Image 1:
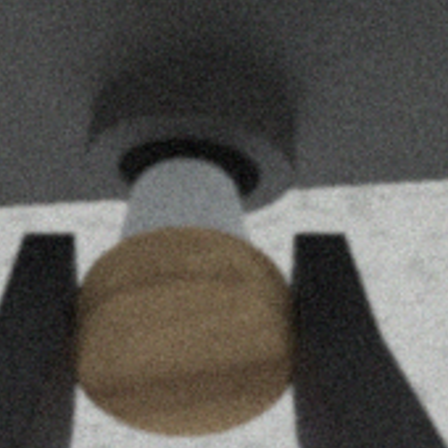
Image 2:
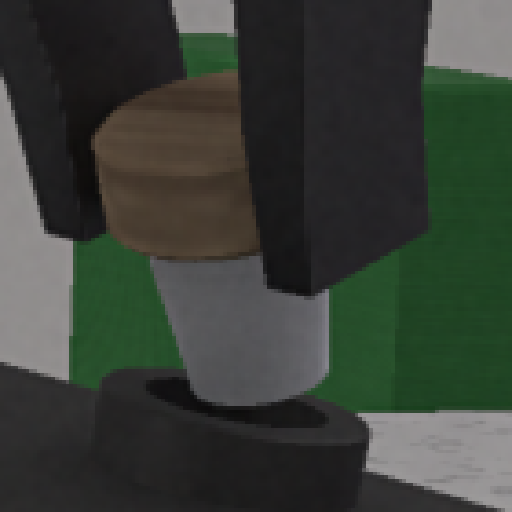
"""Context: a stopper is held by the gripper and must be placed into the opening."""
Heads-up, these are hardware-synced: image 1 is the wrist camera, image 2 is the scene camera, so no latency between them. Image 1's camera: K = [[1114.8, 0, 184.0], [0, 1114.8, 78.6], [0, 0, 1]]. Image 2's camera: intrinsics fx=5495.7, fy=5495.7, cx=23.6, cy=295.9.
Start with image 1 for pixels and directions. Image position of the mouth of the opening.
[189, 173]

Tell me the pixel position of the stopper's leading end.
[184, 201]

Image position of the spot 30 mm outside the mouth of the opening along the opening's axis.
[168, 401]

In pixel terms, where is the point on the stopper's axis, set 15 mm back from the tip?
[184, 283]

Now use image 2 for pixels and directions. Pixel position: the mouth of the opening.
[236, 402]

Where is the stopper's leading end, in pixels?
[260, 375]

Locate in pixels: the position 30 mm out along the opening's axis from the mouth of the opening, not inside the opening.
[292, 111]

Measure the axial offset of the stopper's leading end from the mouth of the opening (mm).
2.9

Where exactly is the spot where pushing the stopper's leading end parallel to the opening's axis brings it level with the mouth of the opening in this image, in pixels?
[255, 403]

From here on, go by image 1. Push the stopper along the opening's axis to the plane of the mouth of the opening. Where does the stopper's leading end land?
[186, 181]

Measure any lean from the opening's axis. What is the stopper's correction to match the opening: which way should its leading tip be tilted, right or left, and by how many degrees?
Right, 3 degrees

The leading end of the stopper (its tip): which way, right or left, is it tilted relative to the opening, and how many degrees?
Left, 3°

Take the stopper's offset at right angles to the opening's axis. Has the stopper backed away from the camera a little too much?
Yes

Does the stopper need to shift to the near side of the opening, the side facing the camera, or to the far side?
near

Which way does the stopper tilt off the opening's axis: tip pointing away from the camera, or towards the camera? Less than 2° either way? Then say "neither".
away
